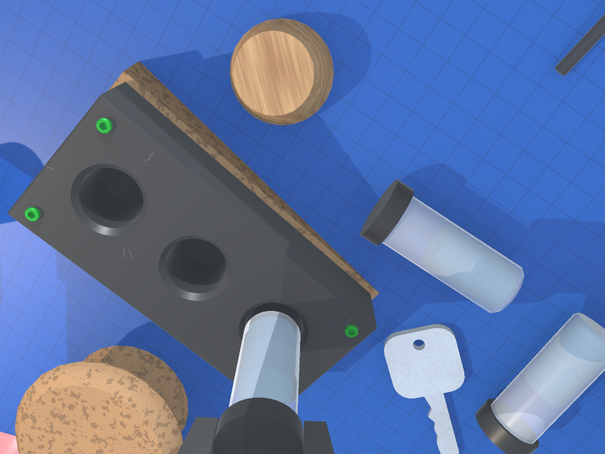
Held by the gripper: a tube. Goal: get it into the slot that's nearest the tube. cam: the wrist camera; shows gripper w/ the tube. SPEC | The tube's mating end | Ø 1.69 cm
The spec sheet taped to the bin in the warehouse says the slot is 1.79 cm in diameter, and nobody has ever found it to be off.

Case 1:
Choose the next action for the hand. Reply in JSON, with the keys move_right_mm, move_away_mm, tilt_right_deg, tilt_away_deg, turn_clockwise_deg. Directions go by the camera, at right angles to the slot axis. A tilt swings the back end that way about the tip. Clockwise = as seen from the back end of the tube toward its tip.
{"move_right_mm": 0.3, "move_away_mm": 0.0, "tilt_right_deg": 0, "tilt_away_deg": 0, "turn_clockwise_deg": 0}

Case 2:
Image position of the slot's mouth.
[273, 331]

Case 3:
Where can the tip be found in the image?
[272, 333]

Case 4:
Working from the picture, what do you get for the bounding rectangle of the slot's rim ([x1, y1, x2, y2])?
[244, 305, 303, 355]

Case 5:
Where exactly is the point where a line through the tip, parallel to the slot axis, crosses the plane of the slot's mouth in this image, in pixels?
[272, 331]

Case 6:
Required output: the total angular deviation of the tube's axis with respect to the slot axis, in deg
0 deg
